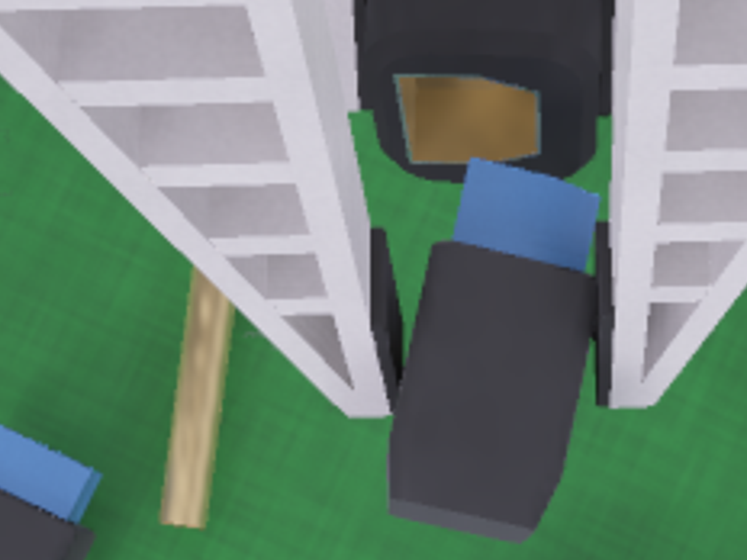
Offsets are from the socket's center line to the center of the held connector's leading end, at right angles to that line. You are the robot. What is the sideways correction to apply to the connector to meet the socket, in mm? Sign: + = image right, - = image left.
-6.8 mm
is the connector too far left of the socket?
no
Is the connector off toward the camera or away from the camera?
toward the camera
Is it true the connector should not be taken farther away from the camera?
No
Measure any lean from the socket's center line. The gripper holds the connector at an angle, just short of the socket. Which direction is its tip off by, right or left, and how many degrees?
Right, 10 degrees
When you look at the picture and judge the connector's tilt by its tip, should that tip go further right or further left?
The tip should go further left.
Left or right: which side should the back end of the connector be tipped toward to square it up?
Right
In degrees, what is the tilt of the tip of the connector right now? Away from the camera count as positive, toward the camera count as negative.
-11°
